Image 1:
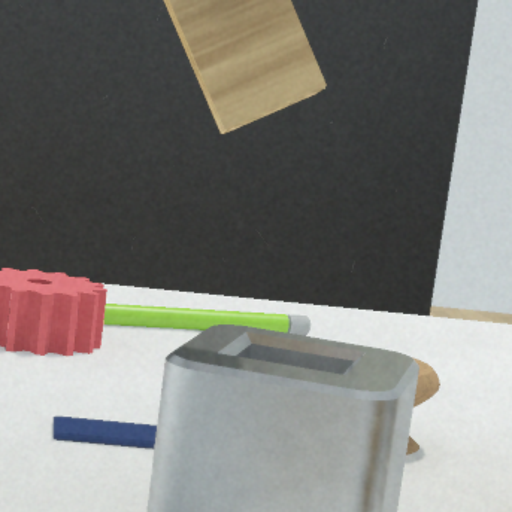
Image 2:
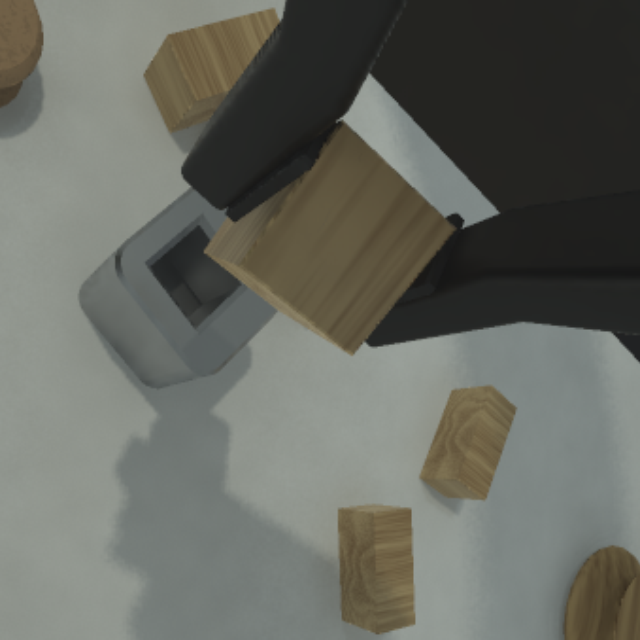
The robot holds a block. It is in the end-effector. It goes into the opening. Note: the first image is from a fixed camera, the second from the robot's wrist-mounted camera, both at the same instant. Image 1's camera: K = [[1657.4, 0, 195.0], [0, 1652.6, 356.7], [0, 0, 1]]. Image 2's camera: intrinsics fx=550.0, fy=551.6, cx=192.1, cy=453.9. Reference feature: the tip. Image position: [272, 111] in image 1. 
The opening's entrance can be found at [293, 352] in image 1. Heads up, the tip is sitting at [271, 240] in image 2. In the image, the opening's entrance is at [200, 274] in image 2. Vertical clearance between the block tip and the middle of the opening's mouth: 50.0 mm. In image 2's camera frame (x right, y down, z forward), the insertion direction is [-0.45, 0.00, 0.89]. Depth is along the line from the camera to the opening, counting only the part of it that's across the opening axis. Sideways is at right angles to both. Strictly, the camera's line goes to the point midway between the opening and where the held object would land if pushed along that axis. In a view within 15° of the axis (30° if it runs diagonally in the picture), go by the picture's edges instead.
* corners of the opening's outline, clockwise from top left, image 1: [228, 352], [252, 334], [356, 352], [338, 371]
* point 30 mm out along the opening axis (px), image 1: [312, 214]
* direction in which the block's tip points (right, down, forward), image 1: [0.40, 0.91, 0.10]
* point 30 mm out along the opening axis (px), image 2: [253, 241]
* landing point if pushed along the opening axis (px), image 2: [177, 295]
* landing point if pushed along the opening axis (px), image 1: [242, 343]

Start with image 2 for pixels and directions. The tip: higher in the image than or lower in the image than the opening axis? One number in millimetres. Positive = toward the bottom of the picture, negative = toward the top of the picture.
1.9

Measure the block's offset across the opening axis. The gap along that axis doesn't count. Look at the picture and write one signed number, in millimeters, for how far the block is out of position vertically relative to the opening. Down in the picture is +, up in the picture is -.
+1.9 mm

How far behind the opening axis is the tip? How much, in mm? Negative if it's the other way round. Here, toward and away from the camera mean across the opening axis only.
-11.2

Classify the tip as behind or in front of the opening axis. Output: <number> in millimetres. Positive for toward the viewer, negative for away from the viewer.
11.2

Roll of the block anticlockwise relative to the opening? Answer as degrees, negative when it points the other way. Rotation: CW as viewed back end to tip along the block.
17

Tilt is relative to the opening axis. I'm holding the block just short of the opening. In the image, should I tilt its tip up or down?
Down

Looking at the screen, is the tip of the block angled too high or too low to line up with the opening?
Too high

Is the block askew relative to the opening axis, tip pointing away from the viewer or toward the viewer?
away

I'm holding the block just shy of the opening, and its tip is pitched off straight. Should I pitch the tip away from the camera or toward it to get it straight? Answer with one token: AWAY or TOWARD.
TOWARD

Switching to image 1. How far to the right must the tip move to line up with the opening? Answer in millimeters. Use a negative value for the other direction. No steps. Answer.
11.2

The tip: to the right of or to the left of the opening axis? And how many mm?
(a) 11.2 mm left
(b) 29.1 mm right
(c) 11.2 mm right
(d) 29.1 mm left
a
